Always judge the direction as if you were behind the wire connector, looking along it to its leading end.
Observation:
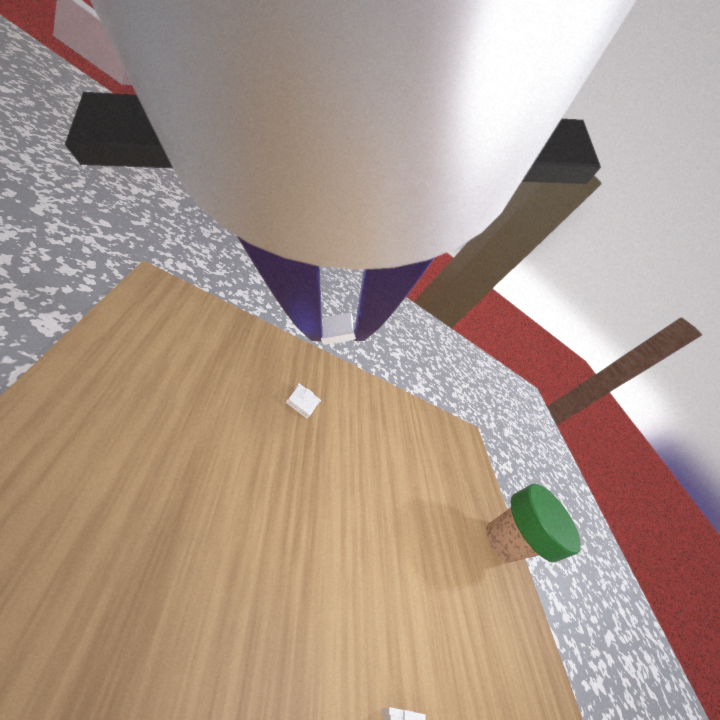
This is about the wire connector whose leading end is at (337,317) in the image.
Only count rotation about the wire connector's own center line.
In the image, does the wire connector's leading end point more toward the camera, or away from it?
Away

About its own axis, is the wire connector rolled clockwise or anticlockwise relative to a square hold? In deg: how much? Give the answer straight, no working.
14° anticlockwise

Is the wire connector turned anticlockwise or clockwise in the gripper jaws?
Anticlockwise
